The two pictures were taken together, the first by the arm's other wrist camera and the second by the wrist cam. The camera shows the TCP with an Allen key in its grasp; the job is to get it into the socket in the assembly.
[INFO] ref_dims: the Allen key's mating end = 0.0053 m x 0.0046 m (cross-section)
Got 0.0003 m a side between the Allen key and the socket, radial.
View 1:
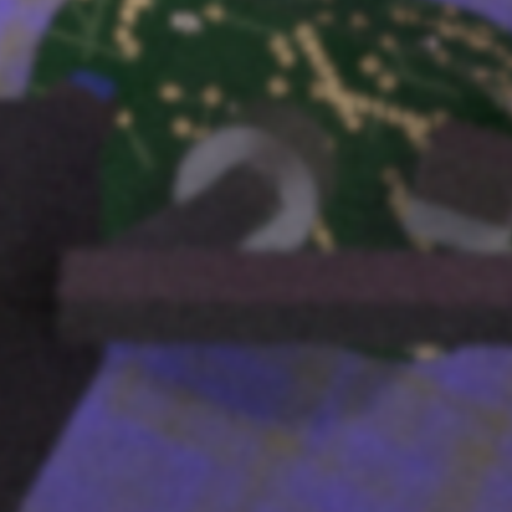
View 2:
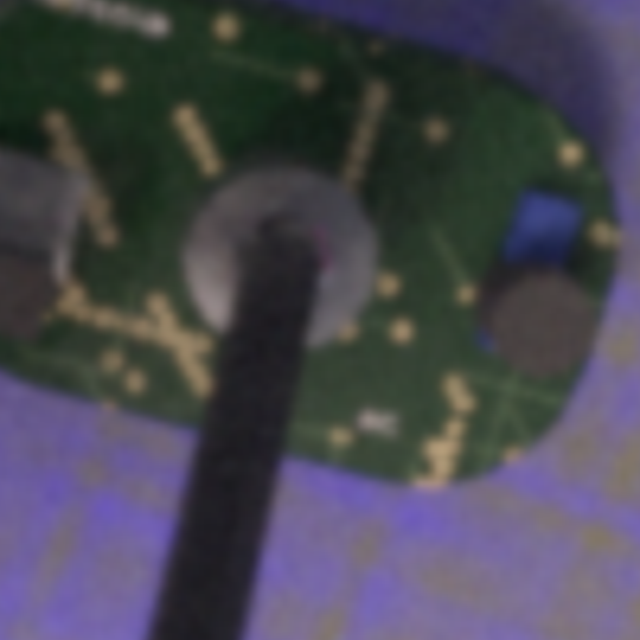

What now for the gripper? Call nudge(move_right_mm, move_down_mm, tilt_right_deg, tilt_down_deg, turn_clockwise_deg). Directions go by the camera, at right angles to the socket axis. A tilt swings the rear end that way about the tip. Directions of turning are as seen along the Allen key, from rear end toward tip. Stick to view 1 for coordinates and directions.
nudge(0.0, -0.1, -12, 18, 16)
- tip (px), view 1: [242, 202]
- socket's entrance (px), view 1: [245, 197]
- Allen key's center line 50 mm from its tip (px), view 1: [183, 246]
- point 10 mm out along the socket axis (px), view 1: [210, 242]
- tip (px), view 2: [283, 262]
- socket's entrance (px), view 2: [282, 260]
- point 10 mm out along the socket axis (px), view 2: [297, 292]
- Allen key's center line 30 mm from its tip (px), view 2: [222, 521]
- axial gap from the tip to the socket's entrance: 1.0 mm
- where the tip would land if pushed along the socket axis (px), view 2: [281, 259]
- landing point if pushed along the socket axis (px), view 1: [246, 198]
